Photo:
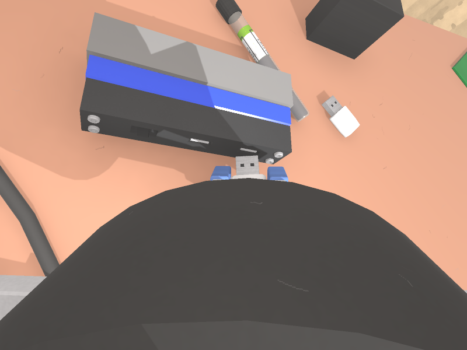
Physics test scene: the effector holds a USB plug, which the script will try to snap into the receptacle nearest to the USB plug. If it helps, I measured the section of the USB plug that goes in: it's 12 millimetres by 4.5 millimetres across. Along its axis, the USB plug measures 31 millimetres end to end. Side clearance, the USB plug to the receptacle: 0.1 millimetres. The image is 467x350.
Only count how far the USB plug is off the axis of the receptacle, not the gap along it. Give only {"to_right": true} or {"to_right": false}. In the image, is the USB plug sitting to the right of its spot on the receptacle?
{"to_right": false}
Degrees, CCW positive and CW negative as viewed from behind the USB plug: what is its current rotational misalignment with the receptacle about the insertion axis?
26°
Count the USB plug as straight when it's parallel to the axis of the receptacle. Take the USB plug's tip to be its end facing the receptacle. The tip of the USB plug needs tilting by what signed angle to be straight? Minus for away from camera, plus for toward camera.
+7°
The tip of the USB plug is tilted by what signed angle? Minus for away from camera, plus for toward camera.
-7°
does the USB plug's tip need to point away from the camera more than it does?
no
